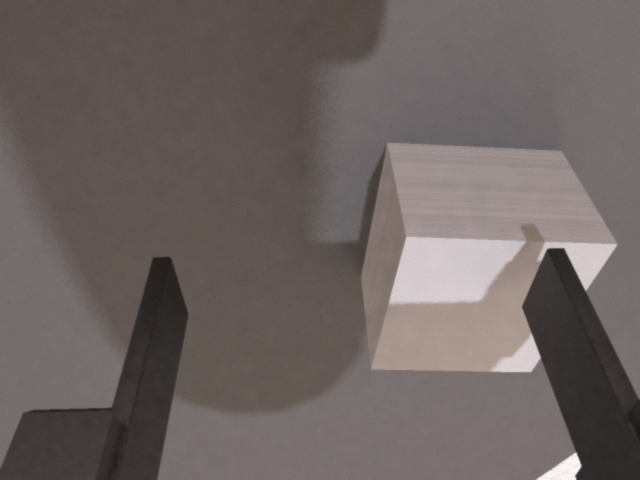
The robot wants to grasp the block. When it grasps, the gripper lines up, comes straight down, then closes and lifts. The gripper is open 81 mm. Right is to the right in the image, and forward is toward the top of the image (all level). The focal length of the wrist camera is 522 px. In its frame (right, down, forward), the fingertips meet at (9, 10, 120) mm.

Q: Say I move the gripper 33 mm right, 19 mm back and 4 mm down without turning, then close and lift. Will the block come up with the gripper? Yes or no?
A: No

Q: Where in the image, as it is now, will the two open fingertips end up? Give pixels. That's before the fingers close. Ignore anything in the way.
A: (325, 320) and (632, 312)
